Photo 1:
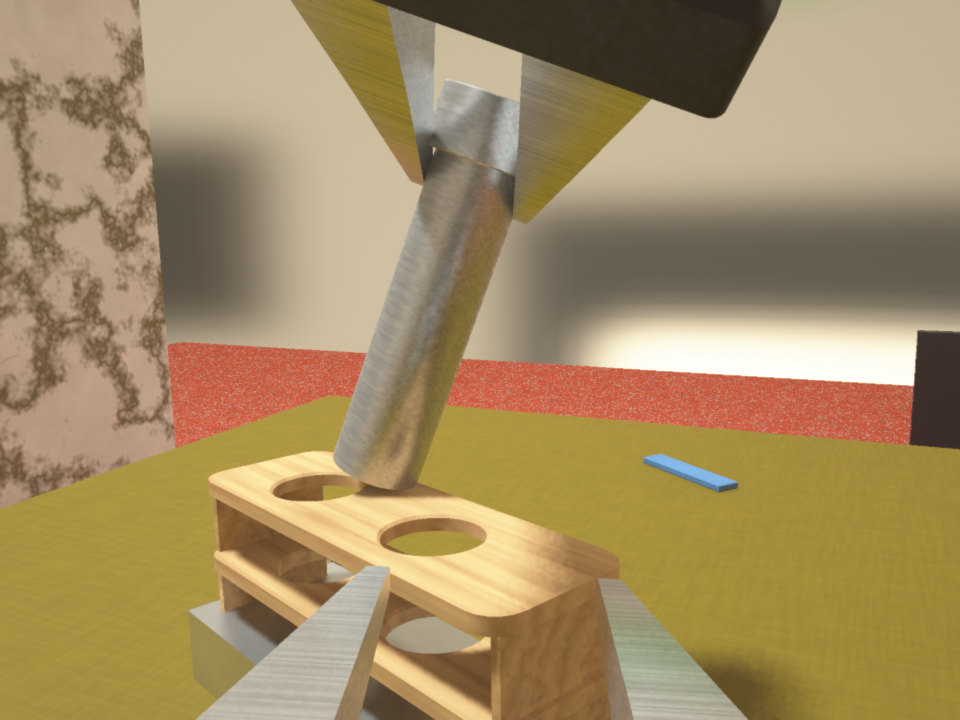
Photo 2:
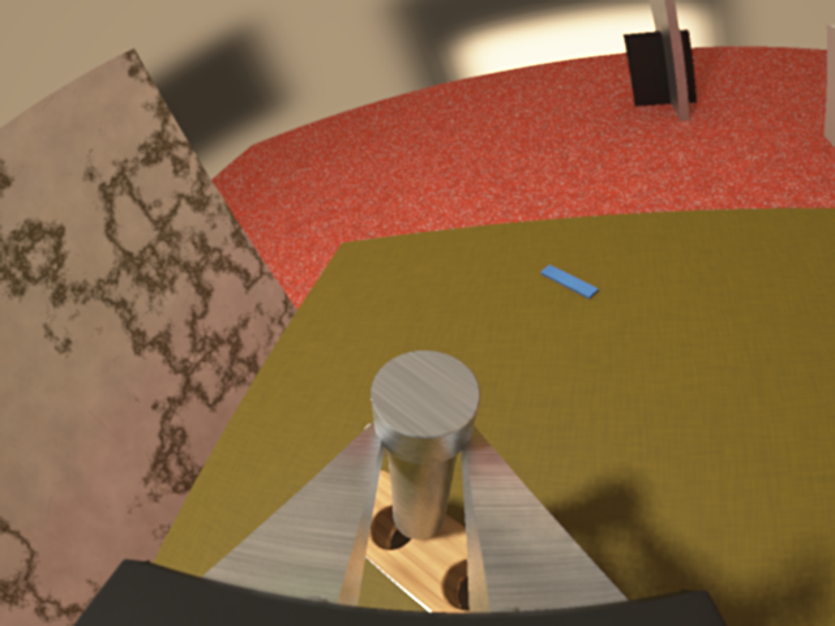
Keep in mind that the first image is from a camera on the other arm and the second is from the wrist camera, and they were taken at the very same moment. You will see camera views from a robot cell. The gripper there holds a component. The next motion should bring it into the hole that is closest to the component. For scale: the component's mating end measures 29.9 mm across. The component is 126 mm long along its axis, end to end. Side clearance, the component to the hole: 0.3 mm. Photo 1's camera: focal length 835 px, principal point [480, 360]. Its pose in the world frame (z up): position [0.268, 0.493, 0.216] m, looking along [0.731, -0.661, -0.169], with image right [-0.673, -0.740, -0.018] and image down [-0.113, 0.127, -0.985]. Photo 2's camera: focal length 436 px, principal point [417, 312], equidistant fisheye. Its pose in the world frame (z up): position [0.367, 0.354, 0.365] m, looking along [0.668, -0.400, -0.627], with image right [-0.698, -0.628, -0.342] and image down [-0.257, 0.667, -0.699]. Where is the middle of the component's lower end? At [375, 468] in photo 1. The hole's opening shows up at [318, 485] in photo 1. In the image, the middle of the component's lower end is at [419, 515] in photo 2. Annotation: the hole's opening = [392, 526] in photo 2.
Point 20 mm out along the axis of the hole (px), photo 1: [315, 428]
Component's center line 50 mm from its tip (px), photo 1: [423, 331]
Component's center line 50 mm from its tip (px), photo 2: [421, 481]
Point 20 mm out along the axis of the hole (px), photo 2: [378, 515]
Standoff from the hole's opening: 5 mm
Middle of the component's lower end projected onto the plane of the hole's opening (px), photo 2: [422, 518]
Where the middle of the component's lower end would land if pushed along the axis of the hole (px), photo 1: [376, 483]
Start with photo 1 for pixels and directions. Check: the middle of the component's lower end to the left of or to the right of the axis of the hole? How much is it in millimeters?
Right, 19 mm
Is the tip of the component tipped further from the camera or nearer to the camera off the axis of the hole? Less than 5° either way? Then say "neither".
Further
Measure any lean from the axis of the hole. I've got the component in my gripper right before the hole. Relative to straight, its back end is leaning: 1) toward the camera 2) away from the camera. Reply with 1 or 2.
1
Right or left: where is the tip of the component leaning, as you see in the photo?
left
